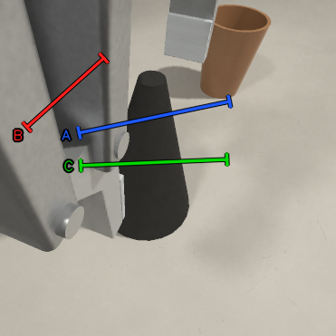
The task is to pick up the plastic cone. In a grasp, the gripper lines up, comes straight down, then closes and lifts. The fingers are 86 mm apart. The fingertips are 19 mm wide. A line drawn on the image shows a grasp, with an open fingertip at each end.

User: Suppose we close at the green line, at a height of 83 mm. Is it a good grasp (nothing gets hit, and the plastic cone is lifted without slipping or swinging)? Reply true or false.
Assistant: false
